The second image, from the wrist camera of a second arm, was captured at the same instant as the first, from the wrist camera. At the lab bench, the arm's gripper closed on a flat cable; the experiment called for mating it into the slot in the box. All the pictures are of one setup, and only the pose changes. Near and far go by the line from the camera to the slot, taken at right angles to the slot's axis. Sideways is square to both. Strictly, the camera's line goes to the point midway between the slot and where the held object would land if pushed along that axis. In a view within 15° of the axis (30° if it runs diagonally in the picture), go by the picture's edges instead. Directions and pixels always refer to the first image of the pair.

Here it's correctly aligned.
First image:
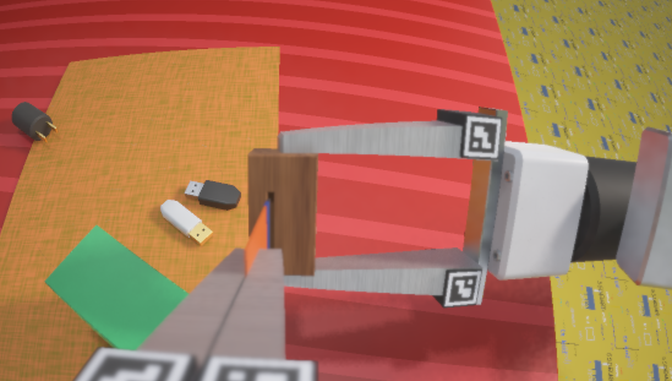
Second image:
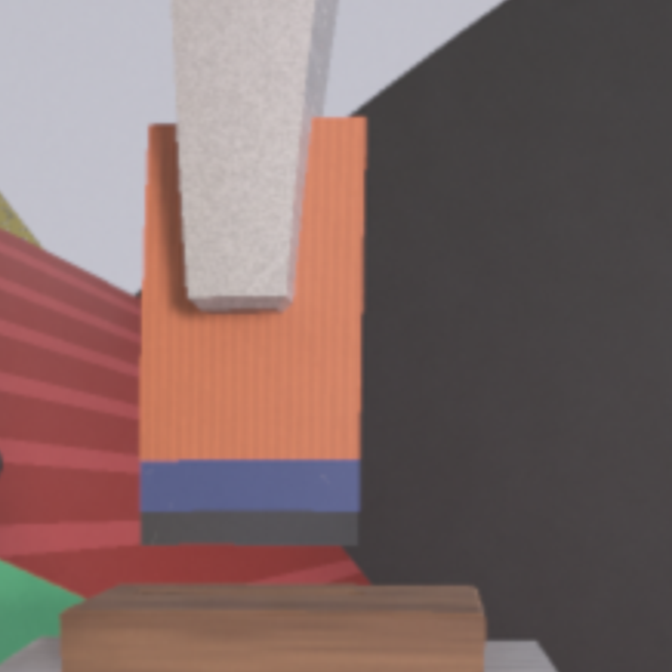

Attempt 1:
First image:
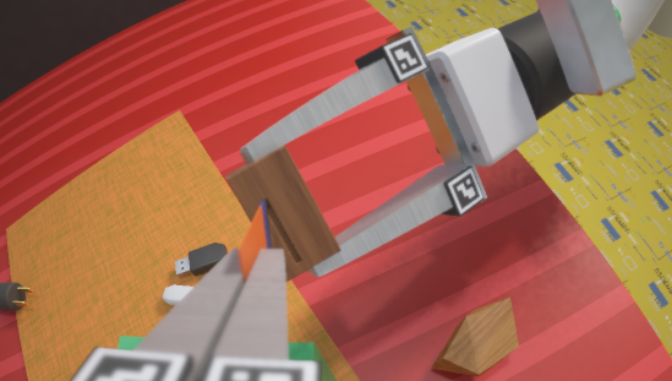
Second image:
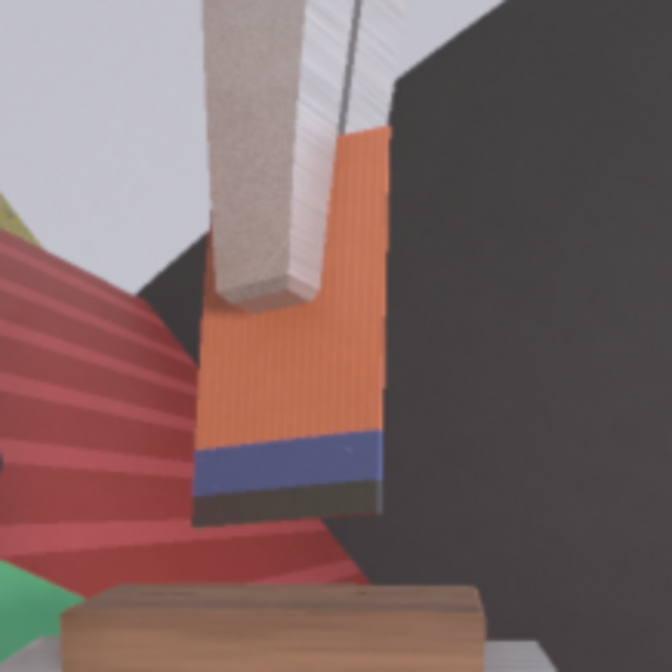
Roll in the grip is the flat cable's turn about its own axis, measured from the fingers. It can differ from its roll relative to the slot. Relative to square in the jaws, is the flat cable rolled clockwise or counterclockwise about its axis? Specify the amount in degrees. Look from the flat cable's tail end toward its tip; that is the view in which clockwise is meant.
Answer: 7° counterclockwise

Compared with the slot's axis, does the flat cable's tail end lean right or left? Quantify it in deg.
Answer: 12° left

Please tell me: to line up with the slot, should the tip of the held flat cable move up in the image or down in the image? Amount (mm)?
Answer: 0.9 mm down

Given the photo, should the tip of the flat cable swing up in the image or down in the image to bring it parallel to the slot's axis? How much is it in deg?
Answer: 7° down

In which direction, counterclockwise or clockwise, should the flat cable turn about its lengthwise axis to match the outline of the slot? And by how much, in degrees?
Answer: 22° counterclockwise

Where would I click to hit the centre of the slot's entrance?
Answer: (281, 231)

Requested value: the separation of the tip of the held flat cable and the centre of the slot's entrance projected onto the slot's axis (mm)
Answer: 8.1
